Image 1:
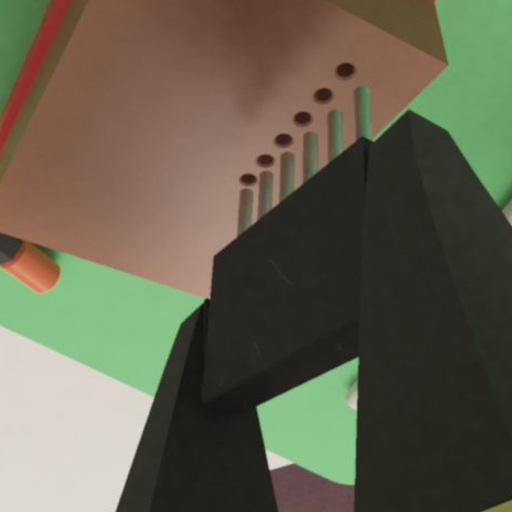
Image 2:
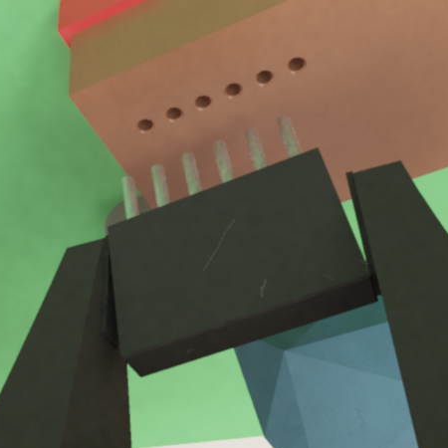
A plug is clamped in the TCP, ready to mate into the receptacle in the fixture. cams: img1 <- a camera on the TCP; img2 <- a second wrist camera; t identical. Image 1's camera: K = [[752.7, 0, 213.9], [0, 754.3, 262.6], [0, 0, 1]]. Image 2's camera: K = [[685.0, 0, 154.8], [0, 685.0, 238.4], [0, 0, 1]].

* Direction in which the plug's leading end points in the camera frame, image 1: [0.07, -0.85, 0.52]
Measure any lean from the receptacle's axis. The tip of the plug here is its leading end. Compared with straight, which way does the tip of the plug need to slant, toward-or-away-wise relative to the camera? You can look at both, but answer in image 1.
Away from the camera
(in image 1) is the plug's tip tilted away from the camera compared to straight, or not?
no
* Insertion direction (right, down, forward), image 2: [-0.05, -0.77, 0.63]
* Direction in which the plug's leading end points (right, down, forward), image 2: [-0.12, -0.75, 0.65]
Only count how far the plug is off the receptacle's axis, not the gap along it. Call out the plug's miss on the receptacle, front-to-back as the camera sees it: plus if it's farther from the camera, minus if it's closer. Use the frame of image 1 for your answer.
-5 mm
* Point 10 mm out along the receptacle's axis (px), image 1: (295, 181)
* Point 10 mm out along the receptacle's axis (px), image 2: (225, 140)
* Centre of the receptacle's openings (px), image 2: (218, 97)
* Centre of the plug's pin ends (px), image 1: (298, 146)
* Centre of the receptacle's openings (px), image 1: (292, 130)
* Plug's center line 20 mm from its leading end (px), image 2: (227, 250)
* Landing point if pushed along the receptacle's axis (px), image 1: (296, 105)
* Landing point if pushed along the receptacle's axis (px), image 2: (198, 116)
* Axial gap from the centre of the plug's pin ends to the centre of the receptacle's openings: 8 mm
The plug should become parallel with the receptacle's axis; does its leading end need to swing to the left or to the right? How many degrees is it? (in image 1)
Left, 3°
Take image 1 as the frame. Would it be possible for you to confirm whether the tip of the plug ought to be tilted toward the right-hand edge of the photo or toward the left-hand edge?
It ought to be tilted toward the left-hand edge.
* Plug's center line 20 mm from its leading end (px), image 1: (297, 273)
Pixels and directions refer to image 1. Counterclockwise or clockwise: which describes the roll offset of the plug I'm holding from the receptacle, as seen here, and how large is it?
Clockwise, 3°.
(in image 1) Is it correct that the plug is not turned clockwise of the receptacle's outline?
No
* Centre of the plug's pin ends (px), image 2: (203, 151)
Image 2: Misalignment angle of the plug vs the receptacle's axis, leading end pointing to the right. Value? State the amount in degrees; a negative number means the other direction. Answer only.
-4
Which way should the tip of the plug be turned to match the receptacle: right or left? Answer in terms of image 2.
Right
